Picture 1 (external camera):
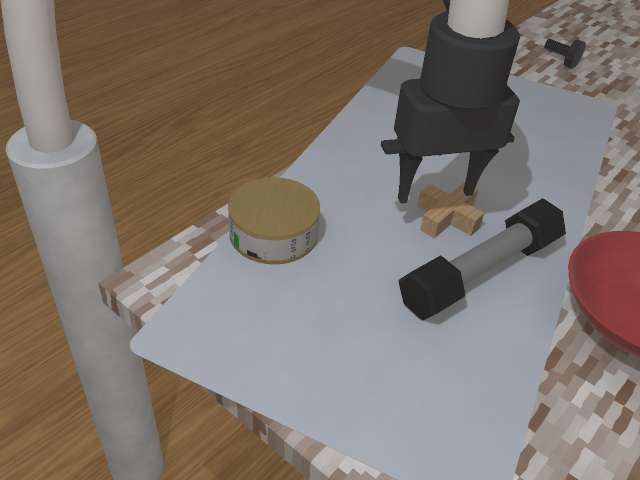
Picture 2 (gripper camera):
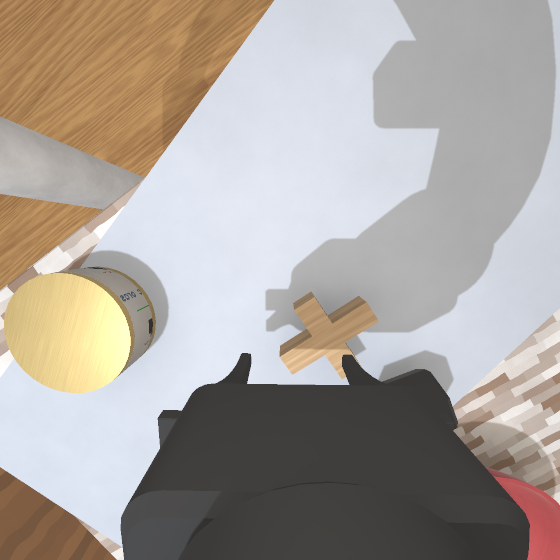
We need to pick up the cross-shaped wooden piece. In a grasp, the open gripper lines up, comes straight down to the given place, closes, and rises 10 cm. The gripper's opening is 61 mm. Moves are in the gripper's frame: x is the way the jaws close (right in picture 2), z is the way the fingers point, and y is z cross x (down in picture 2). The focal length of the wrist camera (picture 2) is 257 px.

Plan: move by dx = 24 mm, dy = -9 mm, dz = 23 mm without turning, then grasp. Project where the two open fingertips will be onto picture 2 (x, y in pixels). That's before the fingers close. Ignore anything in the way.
(287, 334) and (367, 335)

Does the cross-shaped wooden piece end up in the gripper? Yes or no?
Yes
